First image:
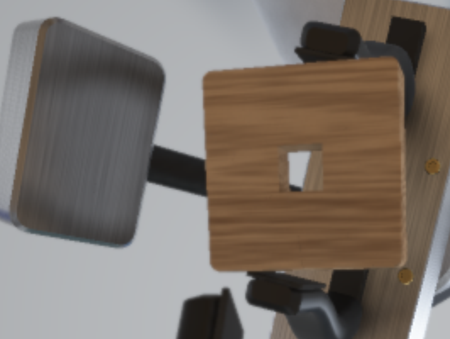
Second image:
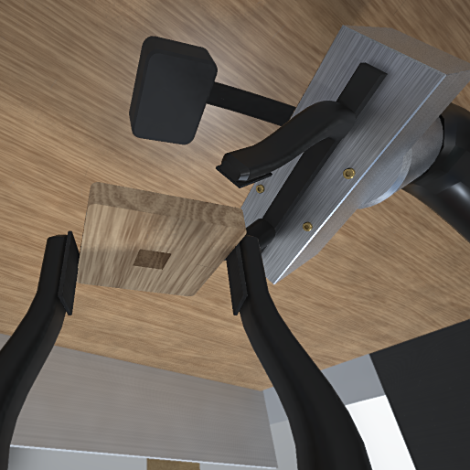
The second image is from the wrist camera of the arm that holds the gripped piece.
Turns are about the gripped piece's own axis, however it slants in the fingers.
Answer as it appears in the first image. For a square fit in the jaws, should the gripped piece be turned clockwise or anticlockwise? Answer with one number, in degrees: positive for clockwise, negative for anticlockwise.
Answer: 15.0
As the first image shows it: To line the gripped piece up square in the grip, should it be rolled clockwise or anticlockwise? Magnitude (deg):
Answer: 15.0 degrees clockwise
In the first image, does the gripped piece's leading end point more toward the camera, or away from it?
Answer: toward
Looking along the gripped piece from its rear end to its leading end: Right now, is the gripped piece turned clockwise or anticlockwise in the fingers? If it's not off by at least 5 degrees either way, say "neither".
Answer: clockwise
